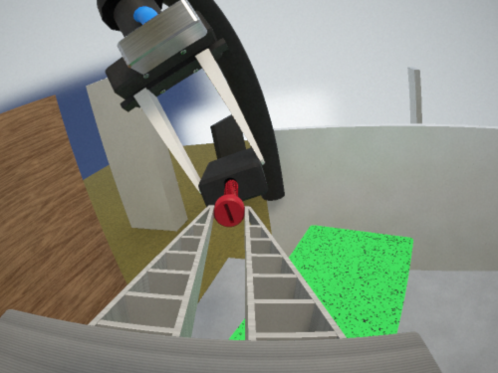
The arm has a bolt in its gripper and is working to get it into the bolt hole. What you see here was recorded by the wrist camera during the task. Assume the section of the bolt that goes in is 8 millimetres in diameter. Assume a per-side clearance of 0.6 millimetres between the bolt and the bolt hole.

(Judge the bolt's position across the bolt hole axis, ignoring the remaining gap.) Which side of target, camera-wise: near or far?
Near.

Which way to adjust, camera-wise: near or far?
Far.

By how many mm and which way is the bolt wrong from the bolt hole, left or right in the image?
1.0 mm right

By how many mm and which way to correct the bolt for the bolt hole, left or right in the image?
1.0 mm left

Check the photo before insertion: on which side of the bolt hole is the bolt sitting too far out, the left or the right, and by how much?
The right, 1.0 mm
